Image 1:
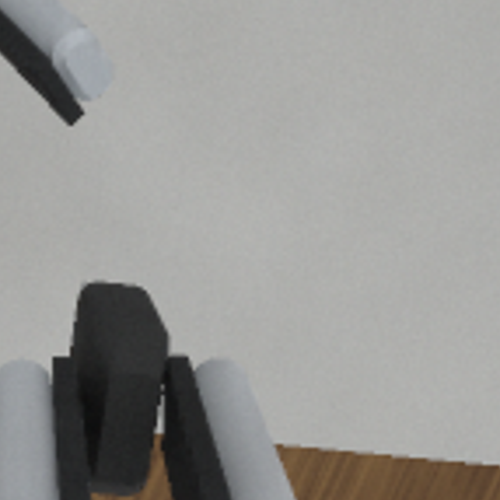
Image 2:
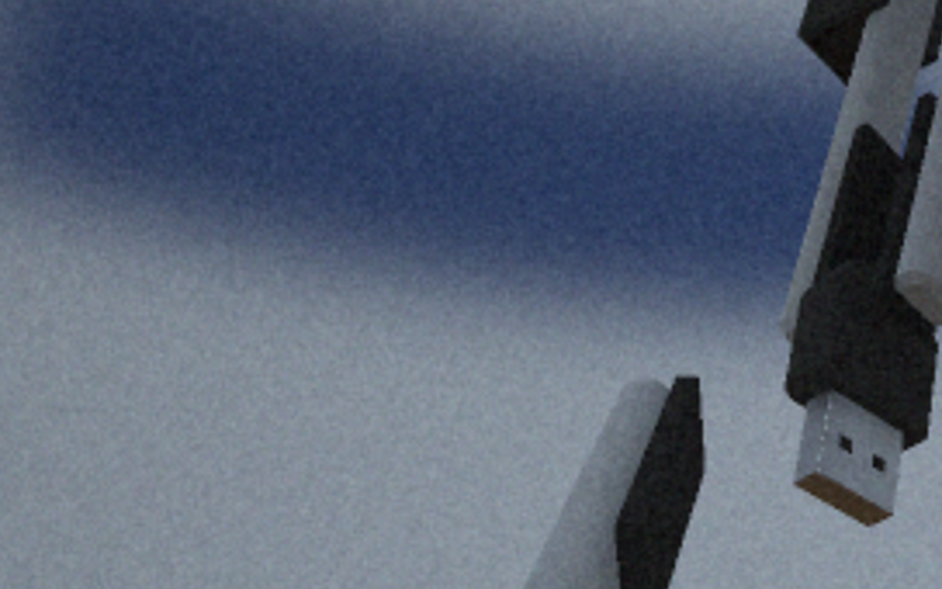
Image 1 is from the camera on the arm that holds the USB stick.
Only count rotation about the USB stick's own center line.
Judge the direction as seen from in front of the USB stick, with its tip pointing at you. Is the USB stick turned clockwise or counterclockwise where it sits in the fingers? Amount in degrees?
7.3 degrees counterclockwise
